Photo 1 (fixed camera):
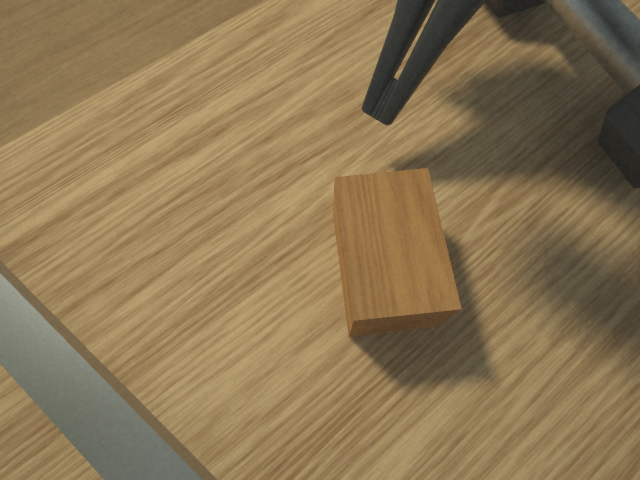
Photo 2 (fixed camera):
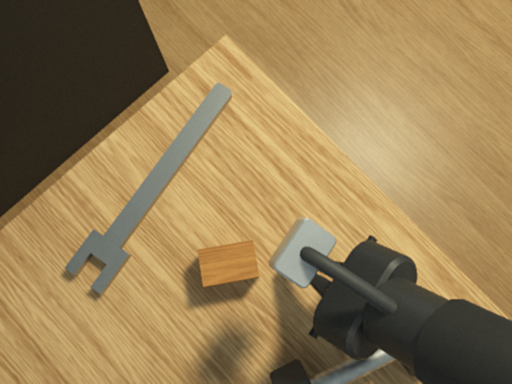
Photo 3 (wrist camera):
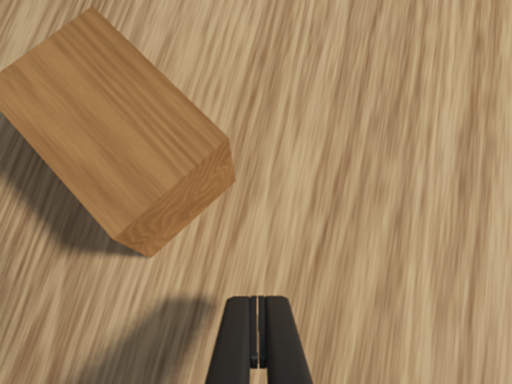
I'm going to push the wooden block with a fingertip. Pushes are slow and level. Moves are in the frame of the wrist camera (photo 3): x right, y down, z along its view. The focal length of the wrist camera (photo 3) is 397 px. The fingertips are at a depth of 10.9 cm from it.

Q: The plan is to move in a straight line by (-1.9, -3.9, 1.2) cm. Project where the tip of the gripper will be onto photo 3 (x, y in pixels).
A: (195, 161)

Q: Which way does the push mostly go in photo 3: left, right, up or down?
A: up

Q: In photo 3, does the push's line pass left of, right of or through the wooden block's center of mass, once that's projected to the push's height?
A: Right of it

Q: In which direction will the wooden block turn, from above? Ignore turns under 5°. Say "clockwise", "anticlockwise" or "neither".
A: anticlockwise

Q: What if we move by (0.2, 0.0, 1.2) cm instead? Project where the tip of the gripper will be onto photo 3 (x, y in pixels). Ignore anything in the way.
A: (262, 289)

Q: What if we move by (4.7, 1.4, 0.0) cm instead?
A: (429, 352)
